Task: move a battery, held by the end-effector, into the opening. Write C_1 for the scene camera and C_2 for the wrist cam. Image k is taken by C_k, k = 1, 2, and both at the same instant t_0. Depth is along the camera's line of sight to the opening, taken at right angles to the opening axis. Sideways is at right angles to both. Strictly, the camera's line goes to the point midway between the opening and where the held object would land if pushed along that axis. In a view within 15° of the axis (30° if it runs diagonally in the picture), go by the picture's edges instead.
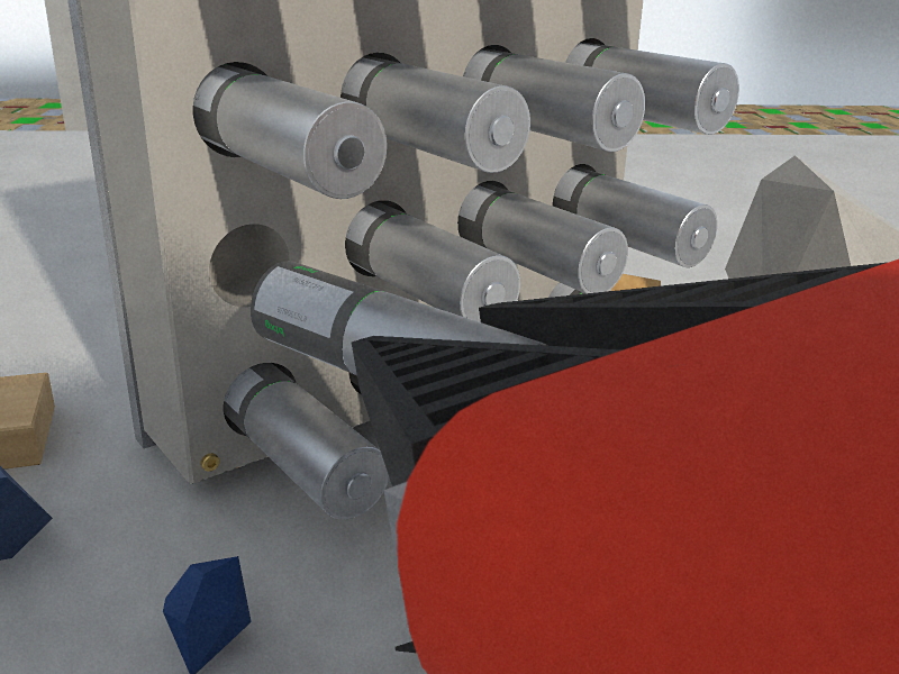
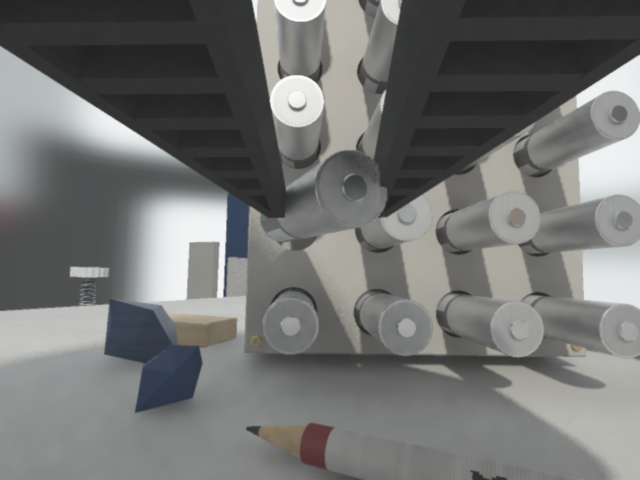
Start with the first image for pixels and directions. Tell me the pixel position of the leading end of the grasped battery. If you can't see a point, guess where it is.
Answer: (280, 300)
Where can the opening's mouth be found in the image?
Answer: (250, 266)
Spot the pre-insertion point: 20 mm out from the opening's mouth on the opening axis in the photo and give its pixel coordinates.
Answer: (289, 291)
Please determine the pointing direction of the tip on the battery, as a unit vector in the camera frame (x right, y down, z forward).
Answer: [-0.81, -0.28, 0.51]
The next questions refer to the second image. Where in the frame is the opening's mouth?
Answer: (295, 227)
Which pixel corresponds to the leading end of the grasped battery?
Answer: (283, 218)
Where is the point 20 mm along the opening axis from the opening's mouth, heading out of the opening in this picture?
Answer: (295, 221)
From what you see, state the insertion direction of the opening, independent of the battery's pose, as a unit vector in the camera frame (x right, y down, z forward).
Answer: [-0.05, 0.08, 1.00]
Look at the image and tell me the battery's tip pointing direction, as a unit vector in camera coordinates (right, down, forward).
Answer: [-0.34, 0.06, 0.94]
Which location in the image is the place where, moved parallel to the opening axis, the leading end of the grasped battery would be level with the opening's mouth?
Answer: (285, 226)
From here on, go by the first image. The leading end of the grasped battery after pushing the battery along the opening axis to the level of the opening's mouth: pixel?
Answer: (233, 268)
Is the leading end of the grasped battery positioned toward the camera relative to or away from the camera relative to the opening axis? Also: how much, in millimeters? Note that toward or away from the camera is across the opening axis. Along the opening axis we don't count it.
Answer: 3.6 mm toward
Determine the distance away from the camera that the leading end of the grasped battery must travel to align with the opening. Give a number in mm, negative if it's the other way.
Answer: 3.6
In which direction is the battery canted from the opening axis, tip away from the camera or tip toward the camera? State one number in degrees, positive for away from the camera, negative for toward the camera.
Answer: -13
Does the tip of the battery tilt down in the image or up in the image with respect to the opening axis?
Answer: Down
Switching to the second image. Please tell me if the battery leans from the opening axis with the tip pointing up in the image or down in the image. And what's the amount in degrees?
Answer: 1° up
